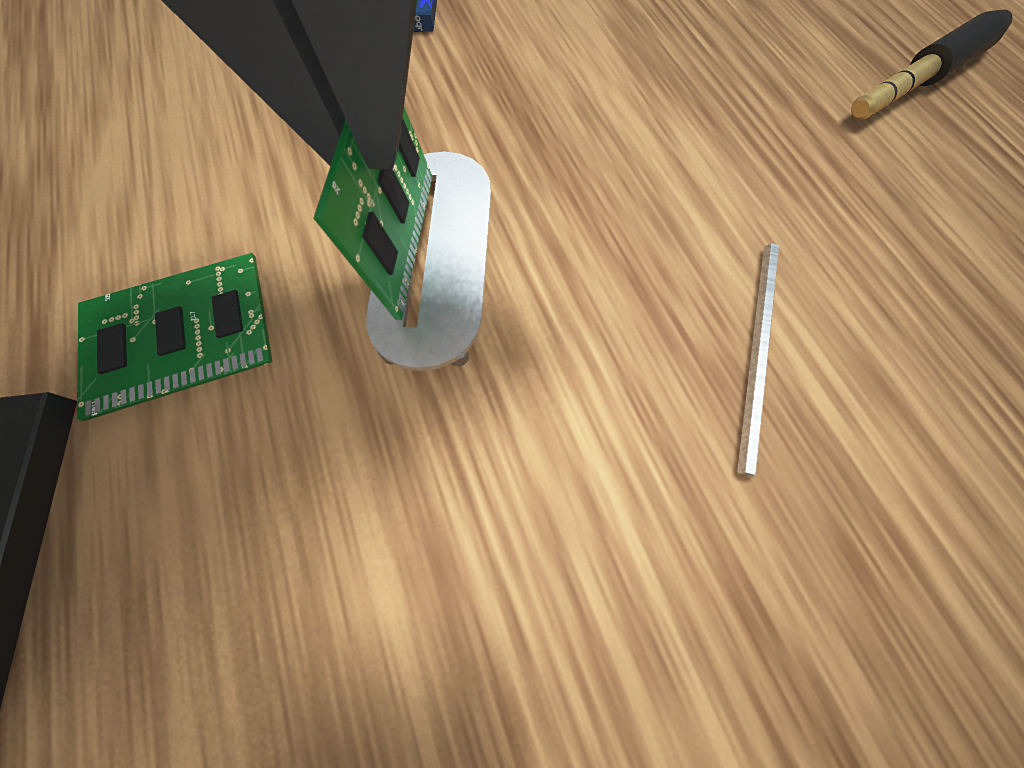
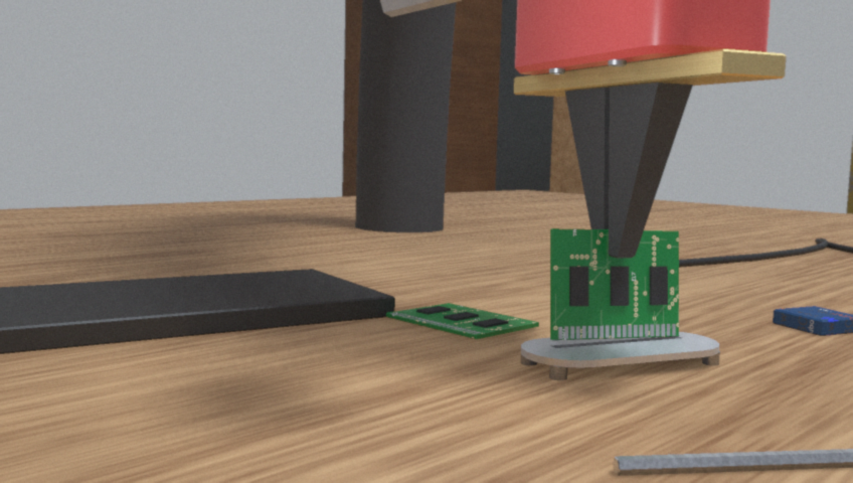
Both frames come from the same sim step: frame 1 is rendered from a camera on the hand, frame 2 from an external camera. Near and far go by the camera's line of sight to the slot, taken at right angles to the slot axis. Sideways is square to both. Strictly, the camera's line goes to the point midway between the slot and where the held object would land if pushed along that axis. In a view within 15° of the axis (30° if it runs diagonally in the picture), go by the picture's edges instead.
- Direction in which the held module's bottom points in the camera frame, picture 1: [0.16, 0.37, 0.91]
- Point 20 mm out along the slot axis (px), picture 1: (399, 184)
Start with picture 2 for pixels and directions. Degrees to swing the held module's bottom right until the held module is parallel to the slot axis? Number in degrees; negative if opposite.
-3
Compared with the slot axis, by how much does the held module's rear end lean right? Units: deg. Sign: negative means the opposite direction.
-3
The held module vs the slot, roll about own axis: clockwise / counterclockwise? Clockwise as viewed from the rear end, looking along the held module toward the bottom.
Clockwise
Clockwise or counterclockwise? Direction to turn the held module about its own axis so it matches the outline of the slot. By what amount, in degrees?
Counterclockwise, 3 degrees
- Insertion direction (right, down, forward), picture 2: [-0.03, 0.99, 0.11]
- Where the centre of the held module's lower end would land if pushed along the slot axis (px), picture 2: (616, 340)
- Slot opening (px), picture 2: (618, 341)
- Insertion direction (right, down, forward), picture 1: [0.03, 0.34, 0.94]
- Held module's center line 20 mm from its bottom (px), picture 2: (616, 272)
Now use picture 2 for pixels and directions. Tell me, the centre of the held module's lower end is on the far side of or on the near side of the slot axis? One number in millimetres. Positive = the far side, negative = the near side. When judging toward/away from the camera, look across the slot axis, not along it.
1.0
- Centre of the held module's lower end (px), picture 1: (415, 243)
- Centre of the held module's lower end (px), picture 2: (616, 338)
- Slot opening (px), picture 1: (421, 245)
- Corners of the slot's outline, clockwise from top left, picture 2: (549, 345), (676, 335), (683, 338), (555, 348)
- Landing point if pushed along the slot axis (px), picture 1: (416, 245)
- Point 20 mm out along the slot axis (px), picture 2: (622, 276)
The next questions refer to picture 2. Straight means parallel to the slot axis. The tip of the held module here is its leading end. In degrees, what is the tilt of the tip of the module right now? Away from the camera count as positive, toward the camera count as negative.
-7°
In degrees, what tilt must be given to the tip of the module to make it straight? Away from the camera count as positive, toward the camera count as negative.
+7°
